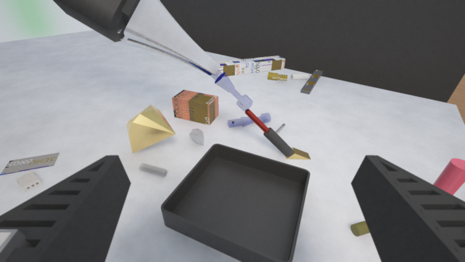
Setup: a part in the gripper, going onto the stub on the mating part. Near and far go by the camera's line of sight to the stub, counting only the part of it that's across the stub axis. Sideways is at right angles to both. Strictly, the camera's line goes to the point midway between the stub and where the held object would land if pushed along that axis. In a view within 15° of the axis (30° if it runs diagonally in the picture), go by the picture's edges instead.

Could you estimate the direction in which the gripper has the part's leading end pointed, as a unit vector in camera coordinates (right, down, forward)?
[0.68, 0.61, 0.41]

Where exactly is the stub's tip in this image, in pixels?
(246, 110)

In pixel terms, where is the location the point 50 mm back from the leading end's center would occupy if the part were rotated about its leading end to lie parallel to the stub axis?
(219, 77)

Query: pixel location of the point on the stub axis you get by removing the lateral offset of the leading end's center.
(245, 109)

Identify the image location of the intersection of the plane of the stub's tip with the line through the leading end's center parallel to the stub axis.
(248, 107)

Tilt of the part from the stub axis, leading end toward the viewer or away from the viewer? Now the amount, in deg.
0°

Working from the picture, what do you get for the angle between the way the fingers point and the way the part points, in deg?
13°

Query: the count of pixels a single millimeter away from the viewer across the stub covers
0.3

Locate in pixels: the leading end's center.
(247, 106)
